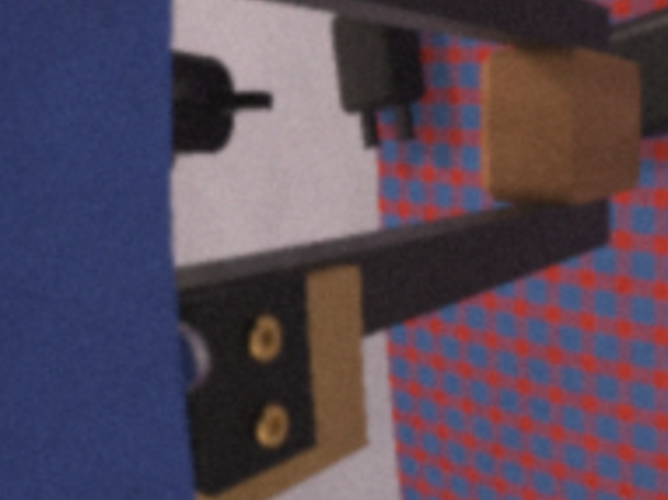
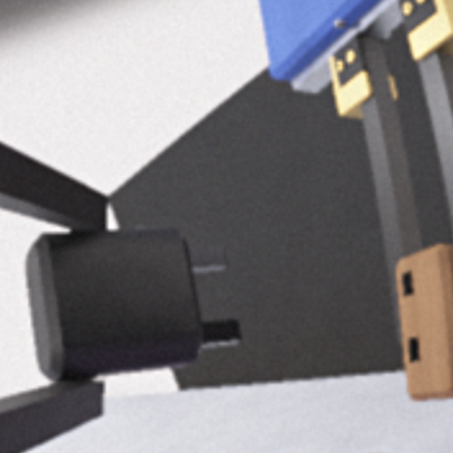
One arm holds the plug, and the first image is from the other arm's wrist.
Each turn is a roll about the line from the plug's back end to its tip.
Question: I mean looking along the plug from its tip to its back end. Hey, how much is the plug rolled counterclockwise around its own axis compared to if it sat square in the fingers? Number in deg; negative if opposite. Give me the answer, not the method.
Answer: -15

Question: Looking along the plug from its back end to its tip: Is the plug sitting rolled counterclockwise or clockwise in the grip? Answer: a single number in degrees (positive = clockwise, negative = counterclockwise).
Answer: -15

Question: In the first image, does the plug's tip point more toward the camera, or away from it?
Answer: Toward

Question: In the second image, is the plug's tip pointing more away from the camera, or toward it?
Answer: Away
